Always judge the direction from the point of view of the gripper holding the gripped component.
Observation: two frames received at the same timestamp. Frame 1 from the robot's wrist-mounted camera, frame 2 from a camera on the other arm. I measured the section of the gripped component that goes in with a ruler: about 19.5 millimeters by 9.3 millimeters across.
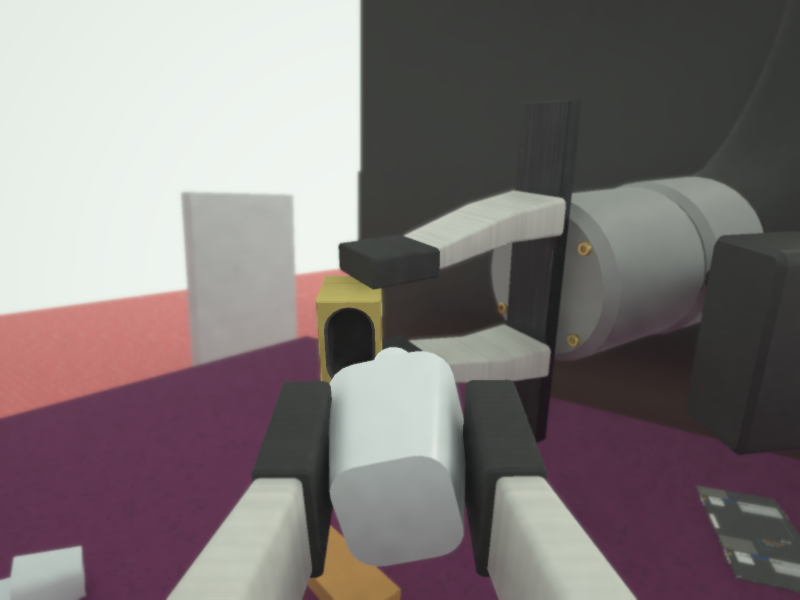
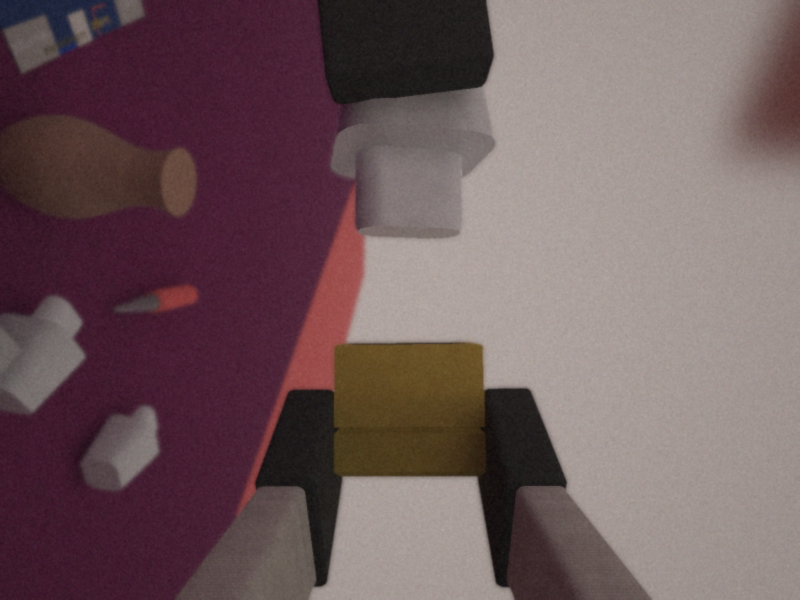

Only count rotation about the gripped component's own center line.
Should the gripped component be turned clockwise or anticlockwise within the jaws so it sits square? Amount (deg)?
Clockwise, 13°
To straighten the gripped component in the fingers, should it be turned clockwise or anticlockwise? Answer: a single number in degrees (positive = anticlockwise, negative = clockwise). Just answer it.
-13
